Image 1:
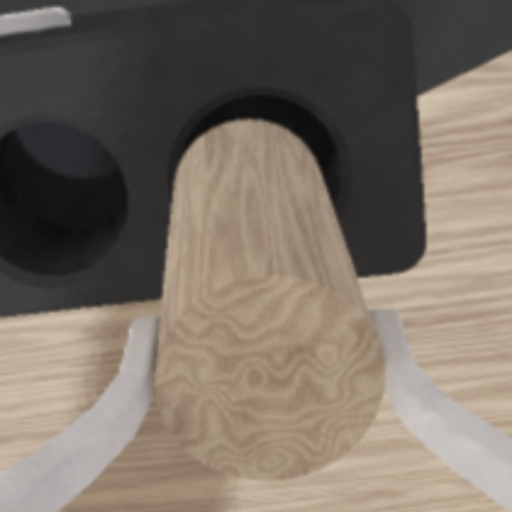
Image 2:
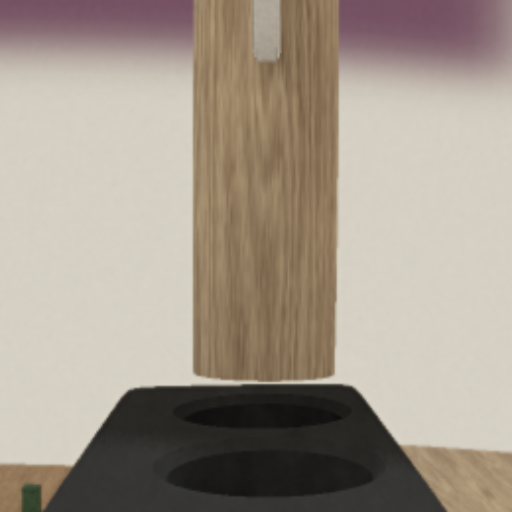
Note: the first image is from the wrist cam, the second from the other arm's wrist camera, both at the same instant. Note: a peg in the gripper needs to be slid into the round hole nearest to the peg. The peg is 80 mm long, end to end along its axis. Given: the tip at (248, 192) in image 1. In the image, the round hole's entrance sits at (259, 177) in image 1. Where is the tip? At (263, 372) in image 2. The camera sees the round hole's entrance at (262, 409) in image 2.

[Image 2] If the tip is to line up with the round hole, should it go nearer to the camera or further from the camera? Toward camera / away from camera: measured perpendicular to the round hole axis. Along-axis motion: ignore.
Further
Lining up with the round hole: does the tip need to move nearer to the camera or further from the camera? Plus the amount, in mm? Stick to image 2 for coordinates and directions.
Further, 2.3 mm
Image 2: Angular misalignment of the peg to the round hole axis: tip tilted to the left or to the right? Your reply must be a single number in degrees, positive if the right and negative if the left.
-1
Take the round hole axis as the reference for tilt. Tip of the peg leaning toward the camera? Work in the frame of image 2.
Yes
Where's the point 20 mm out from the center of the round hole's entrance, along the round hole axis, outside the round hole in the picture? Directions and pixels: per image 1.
(260, 207)
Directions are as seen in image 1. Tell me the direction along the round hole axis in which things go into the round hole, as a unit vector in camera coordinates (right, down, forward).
[-0.04, -0.41, 0.91]
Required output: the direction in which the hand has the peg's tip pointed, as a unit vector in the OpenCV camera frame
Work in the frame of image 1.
[-0.07, -0.42, 0.90]
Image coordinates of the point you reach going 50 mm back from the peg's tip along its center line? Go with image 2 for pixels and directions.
(265, 124)
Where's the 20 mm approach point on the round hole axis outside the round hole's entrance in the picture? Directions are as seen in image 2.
(261, 312)
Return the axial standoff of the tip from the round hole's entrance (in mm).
8.1 mm
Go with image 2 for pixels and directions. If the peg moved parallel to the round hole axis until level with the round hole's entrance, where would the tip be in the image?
(264, 411)
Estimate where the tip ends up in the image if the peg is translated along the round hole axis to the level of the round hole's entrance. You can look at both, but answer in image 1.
(248, 180)
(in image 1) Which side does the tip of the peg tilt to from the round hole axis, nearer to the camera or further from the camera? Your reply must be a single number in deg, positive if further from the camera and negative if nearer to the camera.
-1
